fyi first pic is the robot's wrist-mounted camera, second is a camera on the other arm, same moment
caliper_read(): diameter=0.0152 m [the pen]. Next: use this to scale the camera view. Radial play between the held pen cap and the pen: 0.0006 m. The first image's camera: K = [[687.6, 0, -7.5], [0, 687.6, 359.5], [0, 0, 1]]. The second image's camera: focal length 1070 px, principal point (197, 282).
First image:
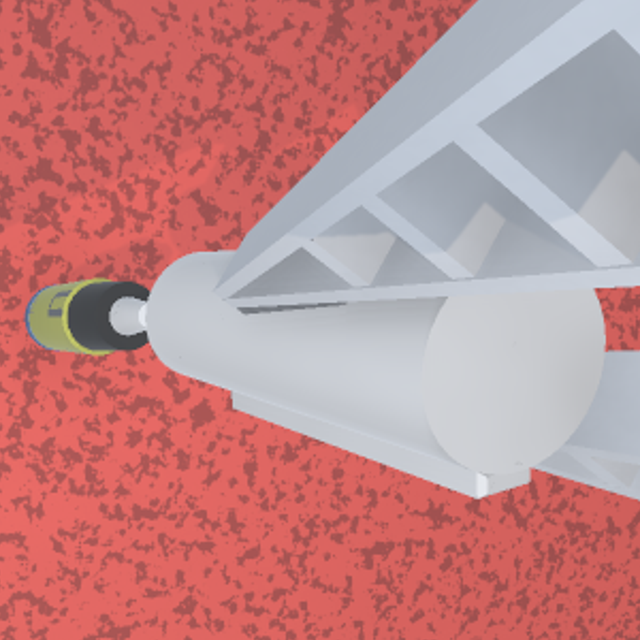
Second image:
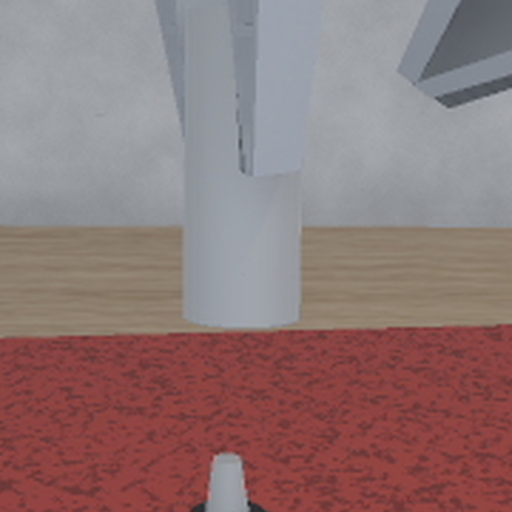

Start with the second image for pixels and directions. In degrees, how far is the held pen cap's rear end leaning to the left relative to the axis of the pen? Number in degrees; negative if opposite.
-1

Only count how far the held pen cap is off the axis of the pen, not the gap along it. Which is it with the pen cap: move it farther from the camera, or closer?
Move it farther from the camera, 1.6 mm.

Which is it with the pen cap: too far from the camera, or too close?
Too close to the camera, 1.6 mm.

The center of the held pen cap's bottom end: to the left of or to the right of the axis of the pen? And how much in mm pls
Right, 2.5 mm

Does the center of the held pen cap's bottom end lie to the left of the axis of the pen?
No

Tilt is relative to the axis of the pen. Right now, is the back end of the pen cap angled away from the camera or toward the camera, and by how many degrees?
Away from the camera, 6 degrees

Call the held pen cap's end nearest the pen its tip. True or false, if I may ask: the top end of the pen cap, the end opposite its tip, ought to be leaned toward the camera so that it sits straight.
True
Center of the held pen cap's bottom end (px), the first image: (202, 314)
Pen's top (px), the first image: (150, 315)
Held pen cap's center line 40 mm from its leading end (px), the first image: (434, 351)
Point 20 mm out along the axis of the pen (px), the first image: (204, 314)
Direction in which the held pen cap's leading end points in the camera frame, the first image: [-0.24, -0.15, 0.96]
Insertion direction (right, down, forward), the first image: [-0.20, -0.05, 0.98]
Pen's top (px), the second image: (226, 458)
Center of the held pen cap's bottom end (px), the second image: (240, 318)
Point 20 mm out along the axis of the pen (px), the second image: (225, 344)
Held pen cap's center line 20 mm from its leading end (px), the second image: (242, 193)
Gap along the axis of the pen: 24.8 mm
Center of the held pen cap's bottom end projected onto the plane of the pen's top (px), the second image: (242, 462)
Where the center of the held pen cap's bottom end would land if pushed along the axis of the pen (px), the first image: (134, 316)
